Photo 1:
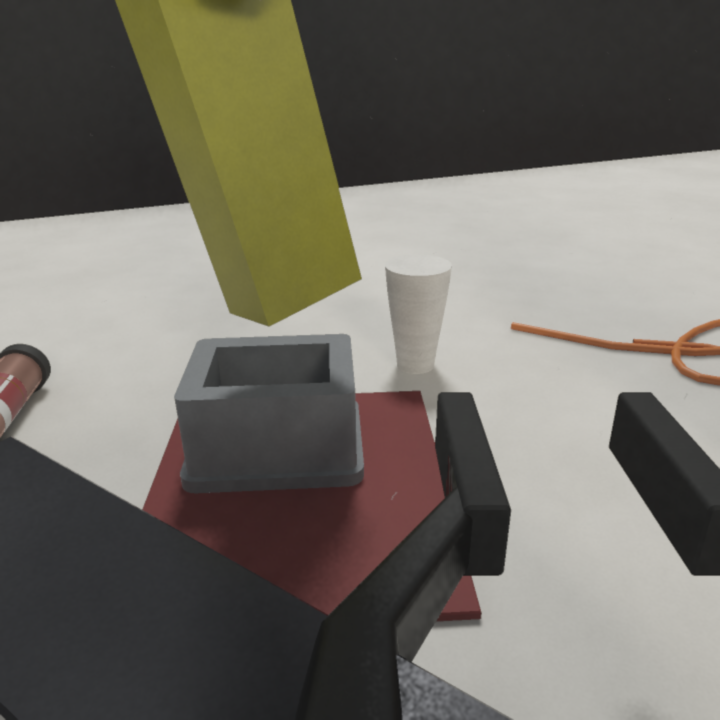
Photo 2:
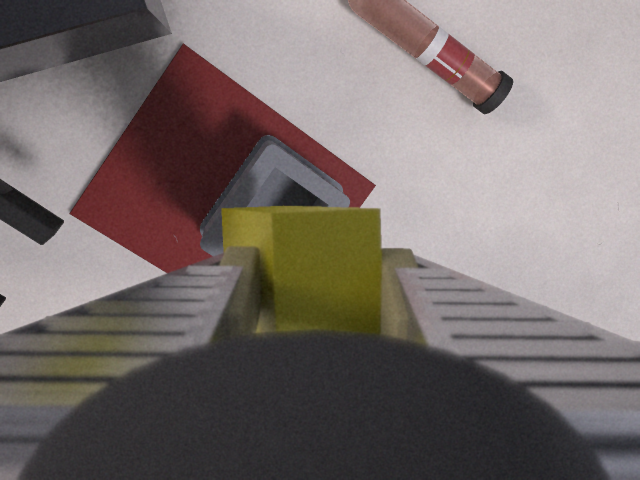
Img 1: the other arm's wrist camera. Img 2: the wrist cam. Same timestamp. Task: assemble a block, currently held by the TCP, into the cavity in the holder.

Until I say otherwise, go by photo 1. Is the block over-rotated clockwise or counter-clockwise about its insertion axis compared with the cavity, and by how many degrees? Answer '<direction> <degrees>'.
counter-clockwise 36
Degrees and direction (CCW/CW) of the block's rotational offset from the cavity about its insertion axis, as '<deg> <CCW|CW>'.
36 CCW
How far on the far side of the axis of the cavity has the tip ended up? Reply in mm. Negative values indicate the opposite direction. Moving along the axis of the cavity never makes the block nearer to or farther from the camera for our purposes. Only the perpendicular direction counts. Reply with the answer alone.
-5
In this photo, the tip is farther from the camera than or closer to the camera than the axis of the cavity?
Closer
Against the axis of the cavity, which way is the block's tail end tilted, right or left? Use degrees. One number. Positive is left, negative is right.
13
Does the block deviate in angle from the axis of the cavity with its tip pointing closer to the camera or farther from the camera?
Closer
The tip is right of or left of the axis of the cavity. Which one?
Right
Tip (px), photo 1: (295, 296)
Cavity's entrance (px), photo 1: (269, 363)
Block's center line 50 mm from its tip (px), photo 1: (236, 105)
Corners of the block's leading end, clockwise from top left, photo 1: (229, 313), (318, 271), (362, 279), (269, 327)
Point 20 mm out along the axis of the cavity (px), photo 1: (264, 300)
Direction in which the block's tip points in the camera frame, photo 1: [0.24, 0.87, 0.44]
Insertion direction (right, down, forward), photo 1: [0.01, 0.89, 0.46]
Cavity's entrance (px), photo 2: (275, 223)
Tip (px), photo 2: (254, 251)
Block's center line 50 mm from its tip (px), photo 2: (286, 268)
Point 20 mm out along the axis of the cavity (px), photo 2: (279, 235)
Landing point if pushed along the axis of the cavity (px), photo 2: (253, 236)
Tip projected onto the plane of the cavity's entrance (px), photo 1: (300, 369)
